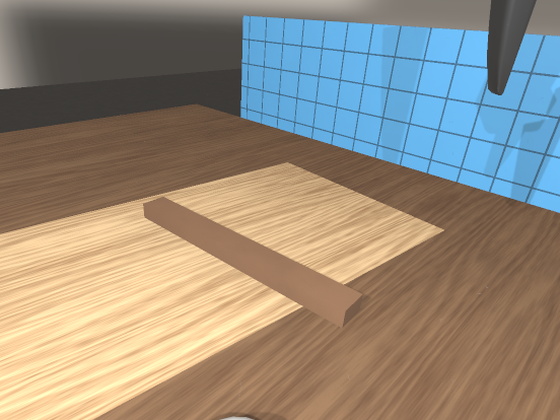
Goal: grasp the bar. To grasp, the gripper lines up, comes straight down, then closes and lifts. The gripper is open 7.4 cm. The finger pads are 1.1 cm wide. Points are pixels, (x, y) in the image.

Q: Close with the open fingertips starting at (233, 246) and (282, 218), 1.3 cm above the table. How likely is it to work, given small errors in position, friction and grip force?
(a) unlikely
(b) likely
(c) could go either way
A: a
